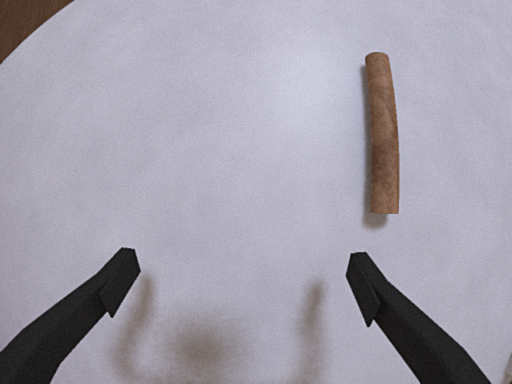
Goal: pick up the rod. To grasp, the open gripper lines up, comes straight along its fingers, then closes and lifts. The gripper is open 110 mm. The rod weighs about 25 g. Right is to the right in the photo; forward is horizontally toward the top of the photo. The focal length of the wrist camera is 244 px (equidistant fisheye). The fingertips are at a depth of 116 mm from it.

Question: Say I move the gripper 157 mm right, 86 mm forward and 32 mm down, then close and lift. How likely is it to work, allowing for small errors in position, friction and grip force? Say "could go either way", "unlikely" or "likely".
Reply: unlikely

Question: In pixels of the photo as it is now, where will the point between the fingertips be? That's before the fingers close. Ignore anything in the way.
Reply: (441, 134)

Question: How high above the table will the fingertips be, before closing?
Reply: 12 mm
